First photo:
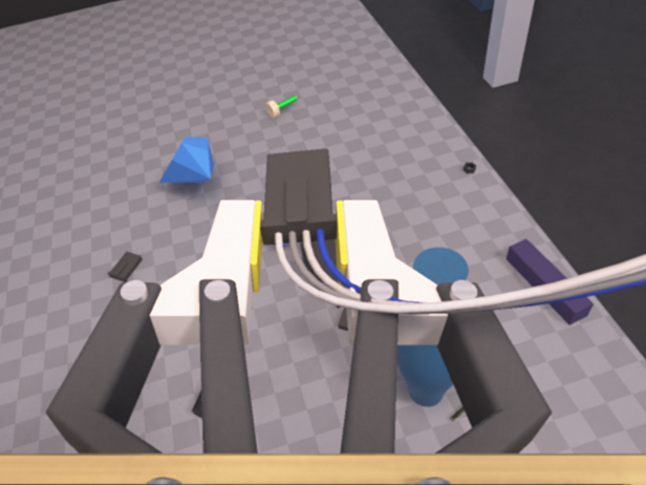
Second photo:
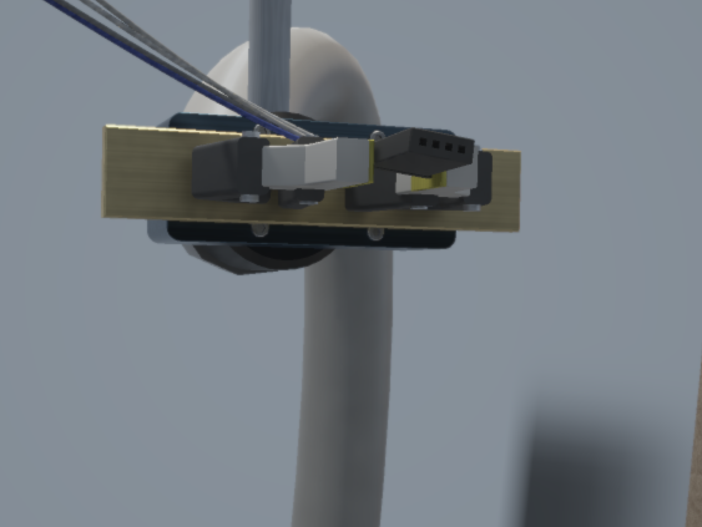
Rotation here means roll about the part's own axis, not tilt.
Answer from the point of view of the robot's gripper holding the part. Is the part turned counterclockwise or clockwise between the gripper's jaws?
counterclockwise
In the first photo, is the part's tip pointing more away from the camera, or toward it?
away
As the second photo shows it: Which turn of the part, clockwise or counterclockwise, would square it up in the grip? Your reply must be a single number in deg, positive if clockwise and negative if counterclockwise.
-7.0
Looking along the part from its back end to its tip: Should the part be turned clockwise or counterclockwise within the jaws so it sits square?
clockwise
